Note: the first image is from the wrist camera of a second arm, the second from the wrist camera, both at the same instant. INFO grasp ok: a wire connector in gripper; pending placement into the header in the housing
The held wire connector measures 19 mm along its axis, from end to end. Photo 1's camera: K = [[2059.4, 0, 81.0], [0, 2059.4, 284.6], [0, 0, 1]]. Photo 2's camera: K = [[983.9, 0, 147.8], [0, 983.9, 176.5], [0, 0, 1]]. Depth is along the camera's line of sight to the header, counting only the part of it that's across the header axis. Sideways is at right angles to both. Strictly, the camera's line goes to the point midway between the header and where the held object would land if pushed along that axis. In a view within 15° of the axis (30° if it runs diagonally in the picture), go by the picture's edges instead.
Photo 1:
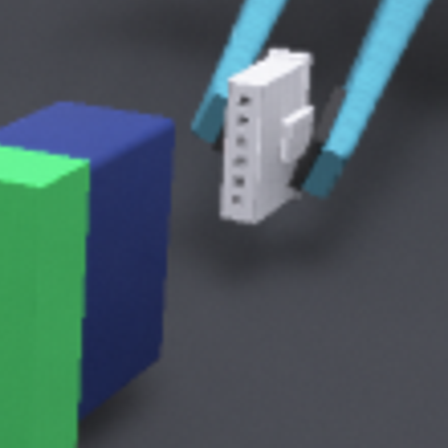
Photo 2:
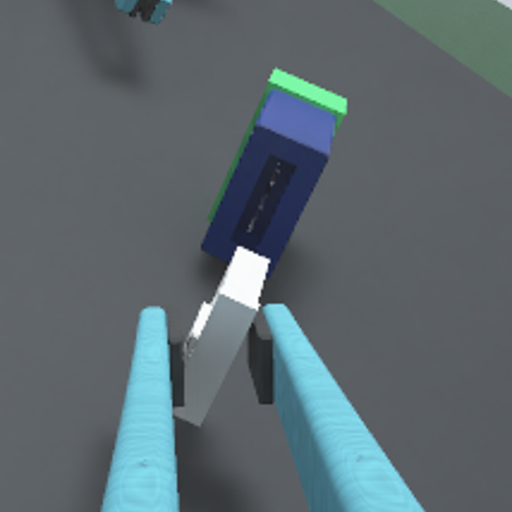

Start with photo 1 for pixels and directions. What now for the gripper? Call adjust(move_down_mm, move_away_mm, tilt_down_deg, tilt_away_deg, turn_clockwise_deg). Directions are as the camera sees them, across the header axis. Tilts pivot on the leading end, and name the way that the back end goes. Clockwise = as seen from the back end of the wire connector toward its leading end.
adjust(0.0, 0.0, 0, 0, 0)
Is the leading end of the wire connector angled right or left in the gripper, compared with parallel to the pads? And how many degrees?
Left, 14°
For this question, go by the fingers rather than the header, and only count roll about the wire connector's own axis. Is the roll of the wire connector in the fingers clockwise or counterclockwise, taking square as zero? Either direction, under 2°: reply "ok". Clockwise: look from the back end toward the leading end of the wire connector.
Clockwise
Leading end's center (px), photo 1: [241, 152]
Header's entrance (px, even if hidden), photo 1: [109, 231]
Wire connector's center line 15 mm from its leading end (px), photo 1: [277, 130]
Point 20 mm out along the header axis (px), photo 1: [171, 194]
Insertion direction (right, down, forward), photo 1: [-0.43, 0.28, -0.86]
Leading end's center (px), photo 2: [229, 304]
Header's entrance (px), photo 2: [262, 204]
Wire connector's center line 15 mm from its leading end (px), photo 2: [214, 348]
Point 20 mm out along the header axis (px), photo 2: [249, 242]
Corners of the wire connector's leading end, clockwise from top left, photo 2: [238, 245], [269, 259], [220, 359], [191, 346]
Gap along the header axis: 45.8 mm
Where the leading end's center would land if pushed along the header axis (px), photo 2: [262, 204]
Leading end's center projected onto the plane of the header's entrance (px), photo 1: [109, 232]
